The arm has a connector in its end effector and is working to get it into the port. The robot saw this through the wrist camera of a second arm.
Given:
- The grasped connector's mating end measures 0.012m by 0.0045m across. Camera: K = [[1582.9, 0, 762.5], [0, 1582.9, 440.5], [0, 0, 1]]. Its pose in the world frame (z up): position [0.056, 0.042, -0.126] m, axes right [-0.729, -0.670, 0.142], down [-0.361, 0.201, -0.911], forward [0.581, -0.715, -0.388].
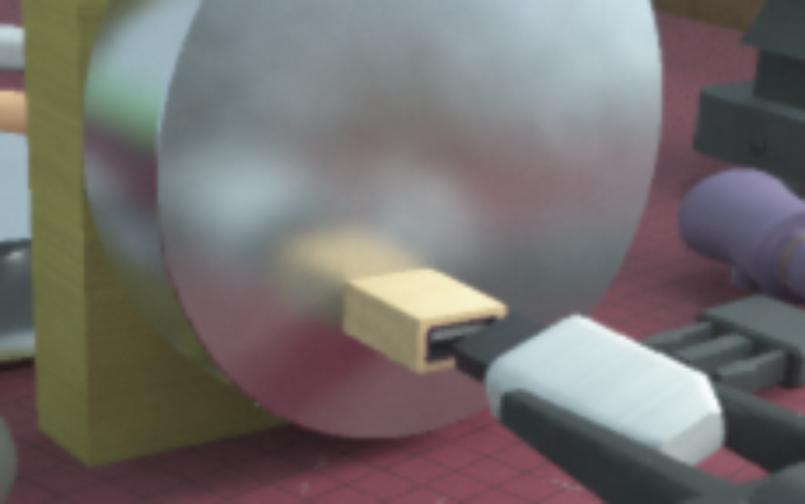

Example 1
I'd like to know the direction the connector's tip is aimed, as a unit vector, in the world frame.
[1.00, 0.00, 0.00]

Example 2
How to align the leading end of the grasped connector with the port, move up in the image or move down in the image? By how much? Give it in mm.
down, 1.4 mm

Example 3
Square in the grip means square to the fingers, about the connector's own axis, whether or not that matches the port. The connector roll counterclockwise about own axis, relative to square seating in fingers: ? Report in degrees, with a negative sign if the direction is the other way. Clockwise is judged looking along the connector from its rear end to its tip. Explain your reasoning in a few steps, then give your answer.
Across its tip, its midline runs from [452, 357] to [516, 321]
Square in the fingers, that would run from [451, 346] to [516, 333]
So it's rolled about 19° counterclockwise
Answer: 19

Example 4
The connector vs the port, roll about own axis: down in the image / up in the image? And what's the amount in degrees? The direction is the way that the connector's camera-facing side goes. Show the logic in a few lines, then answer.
Across its tip, its midline runs from [452, 357] to [516, 321]
Matched to the port, that would run from [451, 346] to [516, 333]
So it's rolled about 19° down in the image
Answer: down, 19 deg

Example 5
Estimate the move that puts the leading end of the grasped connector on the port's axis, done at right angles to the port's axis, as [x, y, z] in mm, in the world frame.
[0.0, 2.6, -0.2]

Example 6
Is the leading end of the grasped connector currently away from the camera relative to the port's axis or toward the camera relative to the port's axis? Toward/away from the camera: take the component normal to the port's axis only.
away
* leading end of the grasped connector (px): [484, 339]
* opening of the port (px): [462, 338]
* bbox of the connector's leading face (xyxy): [449, 309, 518, 370]
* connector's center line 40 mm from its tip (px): [673, 437]
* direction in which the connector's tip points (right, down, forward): [-0.73, -0.36, 0.58]
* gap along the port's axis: 2.0 mm
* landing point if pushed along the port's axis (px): [476, 335]
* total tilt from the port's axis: 0 deg
